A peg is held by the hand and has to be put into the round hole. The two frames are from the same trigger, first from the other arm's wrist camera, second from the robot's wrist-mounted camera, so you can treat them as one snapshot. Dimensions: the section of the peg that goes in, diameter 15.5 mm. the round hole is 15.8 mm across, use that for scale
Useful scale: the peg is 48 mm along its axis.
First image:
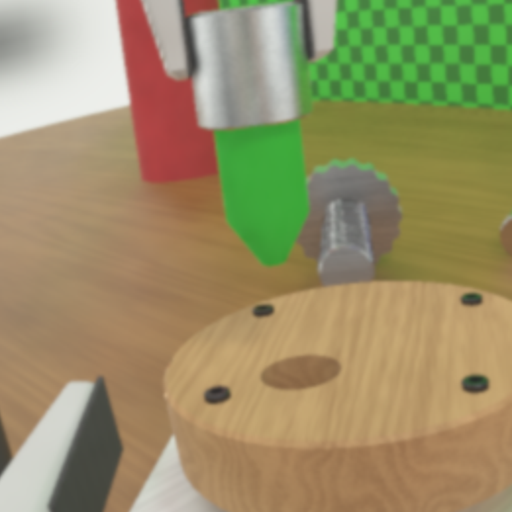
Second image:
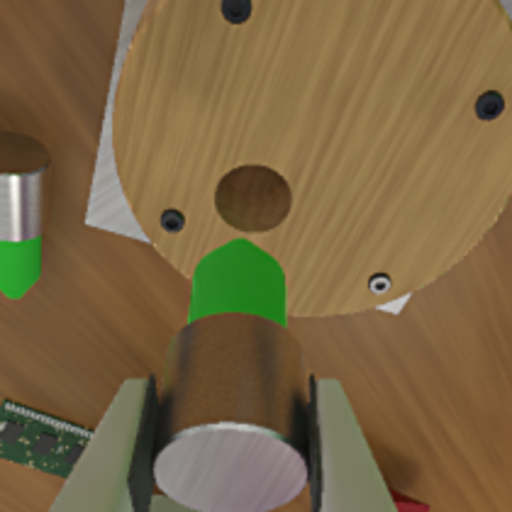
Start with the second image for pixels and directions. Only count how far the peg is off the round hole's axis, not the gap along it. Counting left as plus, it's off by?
2.0 mm
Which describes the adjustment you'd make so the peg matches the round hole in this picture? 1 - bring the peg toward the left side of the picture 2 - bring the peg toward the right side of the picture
2
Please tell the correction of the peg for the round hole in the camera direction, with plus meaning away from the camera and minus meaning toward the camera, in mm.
+3.7 mm
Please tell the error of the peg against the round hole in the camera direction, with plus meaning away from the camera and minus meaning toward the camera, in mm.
-3.7 mm
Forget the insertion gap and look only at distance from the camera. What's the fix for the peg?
Move it away from the camera.
